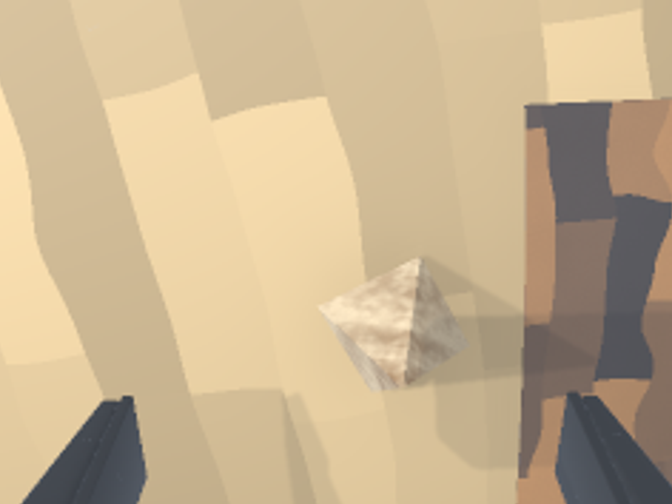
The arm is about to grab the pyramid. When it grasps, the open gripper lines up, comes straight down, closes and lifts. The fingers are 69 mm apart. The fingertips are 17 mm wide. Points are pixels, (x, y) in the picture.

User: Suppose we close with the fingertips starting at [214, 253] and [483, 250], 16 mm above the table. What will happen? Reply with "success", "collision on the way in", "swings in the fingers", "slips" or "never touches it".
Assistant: never touches it
